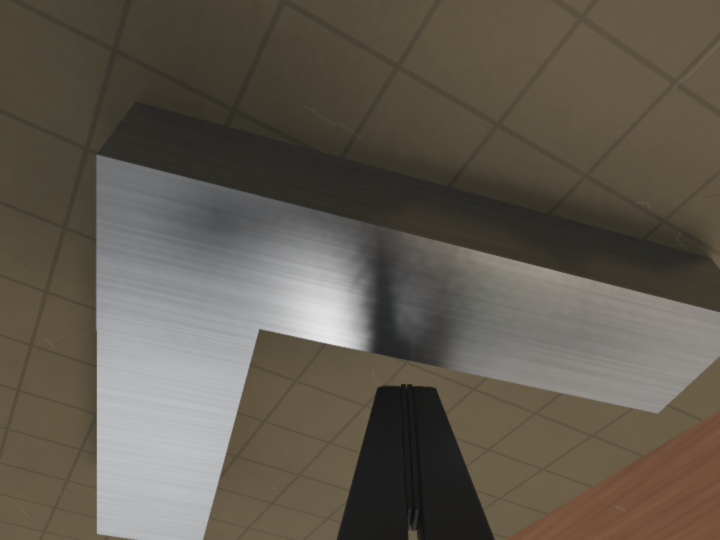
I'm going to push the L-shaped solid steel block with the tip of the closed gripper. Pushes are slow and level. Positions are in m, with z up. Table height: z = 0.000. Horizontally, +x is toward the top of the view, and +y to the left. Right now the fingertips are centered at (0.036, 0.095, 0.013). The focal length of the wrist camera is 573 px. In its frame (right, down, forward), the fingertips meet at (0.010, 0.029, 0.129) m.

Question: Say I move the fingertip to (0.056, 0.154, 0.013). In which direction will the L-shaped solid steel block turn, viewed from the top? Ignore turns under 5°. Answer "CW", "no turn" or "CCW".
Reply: no turn

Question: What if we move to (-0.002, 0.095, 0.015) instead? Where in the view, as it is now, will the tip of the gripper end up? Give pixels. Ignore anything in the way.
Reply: (398, 492)

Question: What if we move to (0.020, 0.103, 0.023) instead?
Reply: (366, 472)
